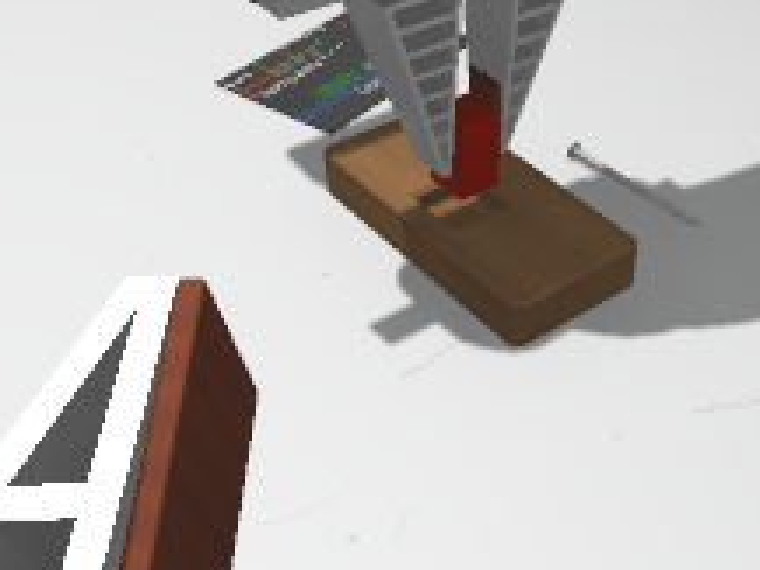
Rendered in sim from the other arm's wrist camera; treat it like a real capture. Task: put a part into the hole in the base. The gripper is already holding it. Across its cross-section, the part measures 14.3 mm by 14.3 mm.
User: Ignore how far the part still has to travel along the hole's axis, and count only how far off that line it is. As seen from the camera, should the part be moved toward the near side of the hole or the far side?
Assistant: far
